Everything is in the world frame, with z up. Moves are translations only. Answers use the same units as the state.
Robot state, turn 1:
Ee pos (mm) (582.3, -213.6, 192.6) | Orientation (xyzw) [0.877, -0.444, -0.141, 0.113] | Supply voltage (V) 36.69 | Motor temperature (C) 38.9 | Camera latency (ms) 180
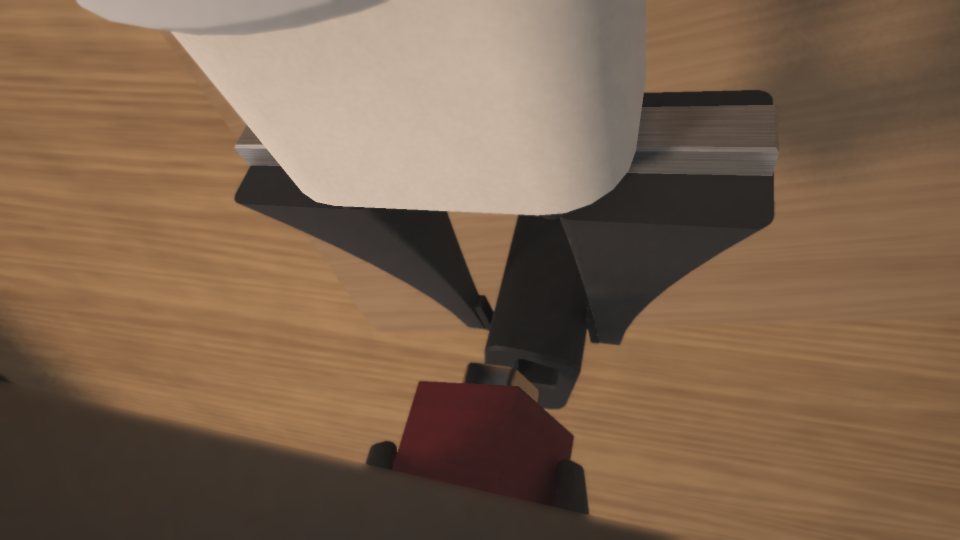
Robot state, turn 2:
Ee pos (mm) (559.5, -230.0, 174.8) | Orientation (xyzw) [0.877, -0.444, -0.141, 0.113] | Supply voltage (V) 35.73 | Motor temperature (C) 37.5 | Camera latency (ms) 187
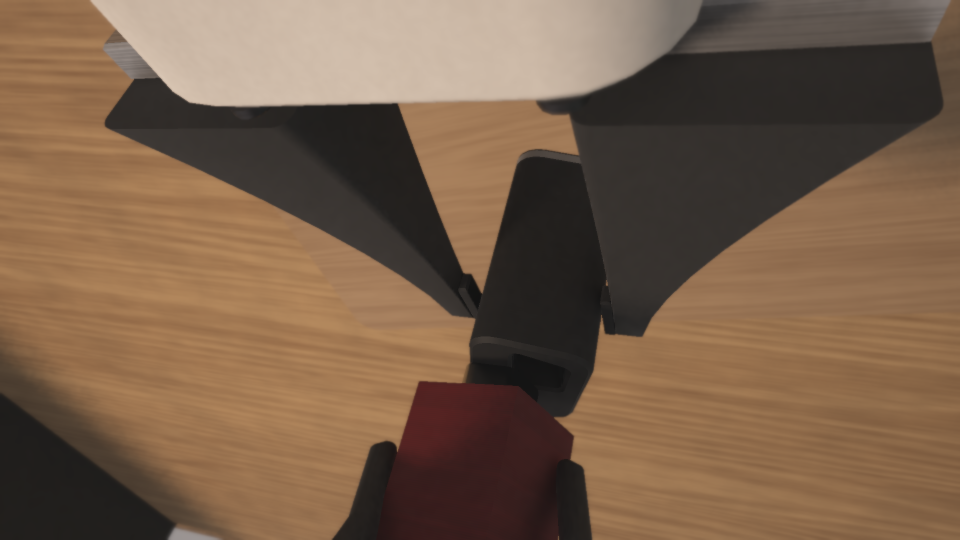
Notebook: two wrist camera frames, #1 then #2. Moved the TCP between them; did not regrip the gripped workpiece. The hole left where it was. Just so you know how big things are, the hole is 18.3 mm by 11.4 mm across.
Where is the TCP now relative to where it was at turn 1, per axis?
(-22.8, -16.4, -17.8)
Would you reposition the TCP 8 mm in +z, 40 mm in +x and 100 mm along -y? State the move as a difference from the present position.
(40.0, -100.0, 8.0)
